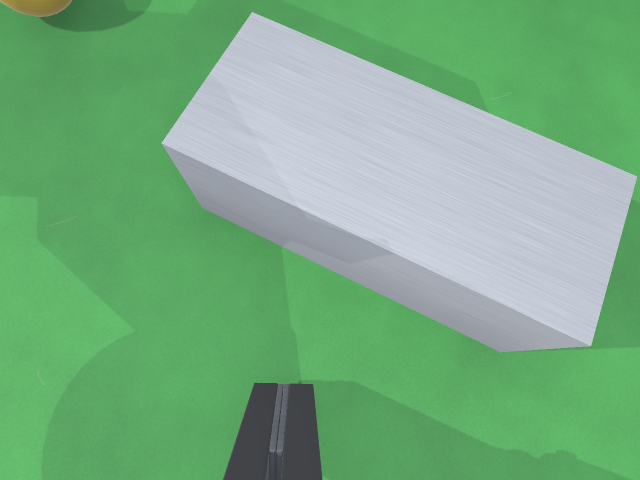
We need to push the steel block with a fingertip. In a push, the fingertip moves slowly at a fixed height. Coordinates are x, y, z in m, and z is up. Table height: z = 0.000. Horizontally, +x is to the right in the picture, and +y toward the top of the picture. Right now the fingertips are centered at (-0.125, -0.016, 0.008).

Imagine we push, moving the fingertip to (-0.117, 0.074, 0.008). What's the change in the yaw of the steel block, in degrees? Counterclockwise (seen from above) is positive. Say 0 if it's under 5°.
-37
